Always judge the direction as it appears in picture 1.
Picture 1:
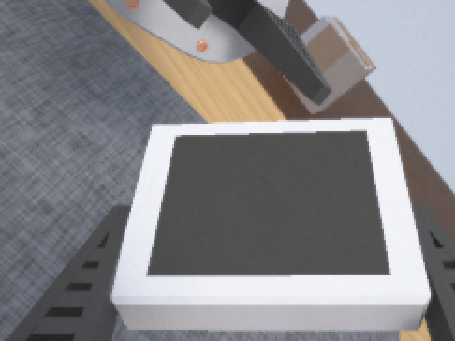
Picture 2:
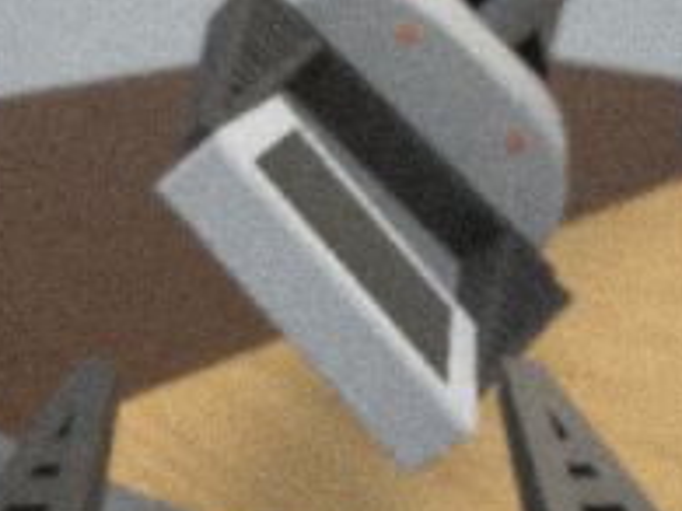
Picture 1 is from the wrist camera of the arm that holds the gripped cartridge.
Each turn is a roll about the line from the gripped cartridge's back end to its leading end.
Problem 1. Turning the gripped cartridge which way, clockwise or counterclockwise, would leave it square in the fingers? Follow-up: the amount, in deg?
4° clockwise
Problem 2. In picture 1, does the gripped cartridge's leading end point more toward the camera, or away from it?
away
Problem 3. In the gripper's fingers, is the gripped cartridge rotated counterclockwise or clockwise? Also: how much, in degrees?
4° counterclockwise
